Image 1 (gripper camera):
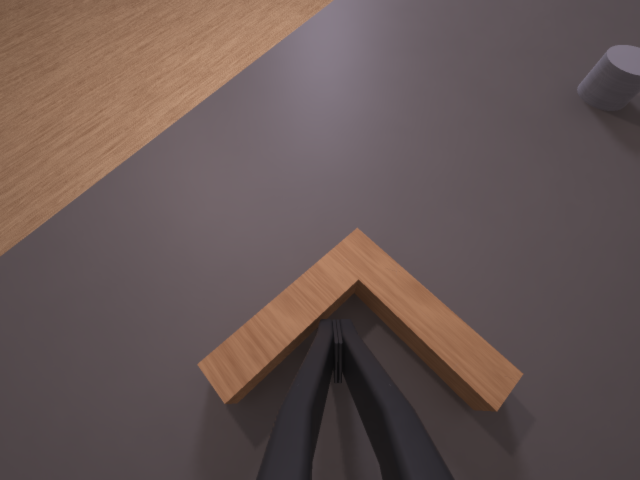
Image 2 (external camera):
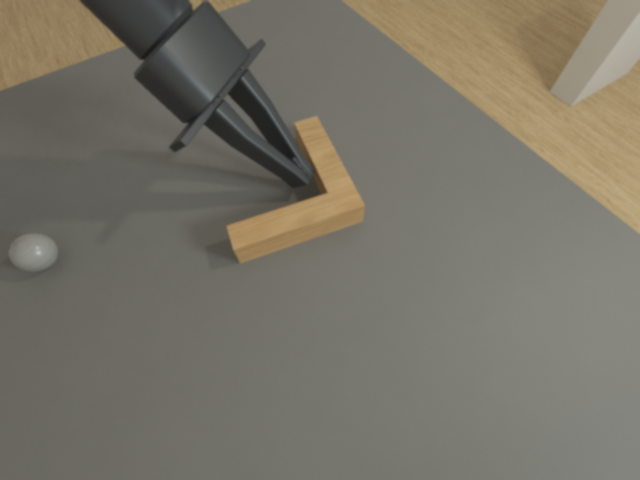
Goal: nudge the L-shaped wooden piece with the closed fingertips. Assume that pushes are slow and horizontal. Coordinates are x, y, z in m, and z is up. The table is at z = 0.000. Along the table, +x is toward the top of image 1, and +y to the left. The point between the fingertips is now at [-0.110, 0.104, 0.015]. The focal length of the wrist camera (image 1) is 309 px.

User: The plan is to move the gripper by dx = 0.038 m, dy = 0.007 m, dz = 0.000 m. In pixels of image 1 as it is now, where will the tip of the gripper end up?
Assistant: [324, 277]

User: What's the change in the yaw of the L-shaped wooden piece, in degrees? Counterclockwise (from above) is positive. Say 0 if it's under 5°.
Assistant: -22
